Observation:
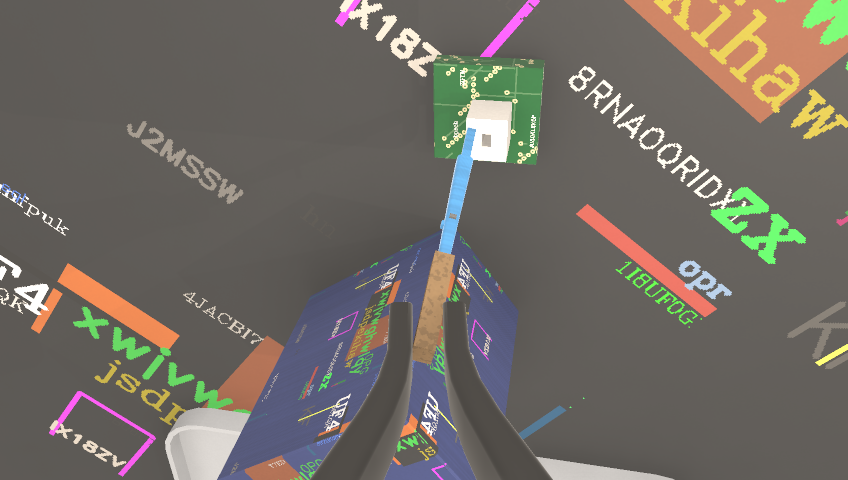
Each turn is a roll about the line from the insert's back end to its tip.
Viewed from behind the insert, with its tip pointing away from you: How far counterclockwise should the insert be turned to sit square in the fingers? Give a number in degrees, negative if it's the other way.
+10
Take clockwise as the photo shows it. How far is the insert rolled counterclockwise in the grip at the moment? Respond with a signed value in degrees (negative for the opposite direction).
-10
